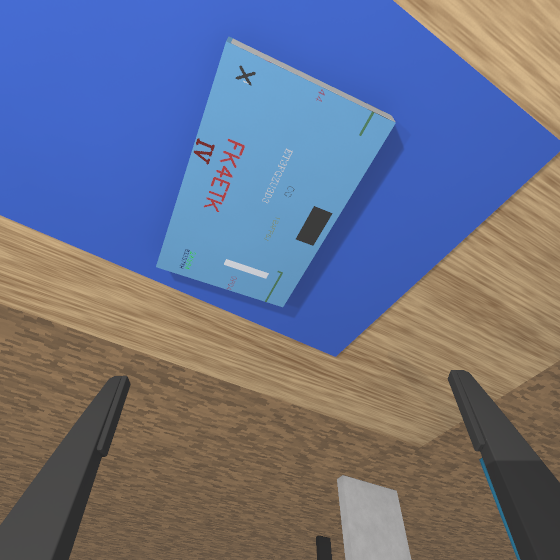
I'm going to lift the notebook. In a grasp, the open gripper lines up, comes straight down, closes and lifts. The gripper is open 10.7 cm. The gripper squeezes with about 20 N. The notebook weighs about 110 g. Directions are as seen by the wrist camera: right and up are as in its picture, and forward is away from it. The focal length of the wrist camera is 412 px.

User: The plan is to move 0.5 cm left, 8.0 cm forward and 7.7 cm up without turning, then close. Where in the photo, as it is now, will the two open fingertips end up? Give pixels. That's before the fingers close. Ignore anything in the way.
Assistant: [174, 198] and [376, 193]

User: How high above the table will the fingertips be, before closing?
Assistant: 1.7 cm

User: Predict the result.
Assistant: The fingers miss it, and close on air.

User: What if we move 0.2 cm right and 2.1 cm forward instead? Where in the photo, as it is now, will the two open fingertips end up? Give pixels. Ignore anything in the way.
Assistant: [154, 366] and [432, 361]

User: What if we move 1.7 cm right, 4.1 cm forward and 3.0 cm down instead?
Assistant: [202, 425] and [448, 421]

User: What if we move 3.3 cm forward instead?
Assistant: [158, 360] and [416, 355]

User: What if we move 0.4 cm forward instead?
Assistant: [133, 376] and [443, 370]

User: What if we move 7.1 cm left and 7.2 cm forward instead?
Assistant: [42, 345] and [250, 341]

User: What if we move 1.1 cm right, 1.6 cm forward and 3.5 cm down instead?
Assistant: [173, 462] and [460, 458]
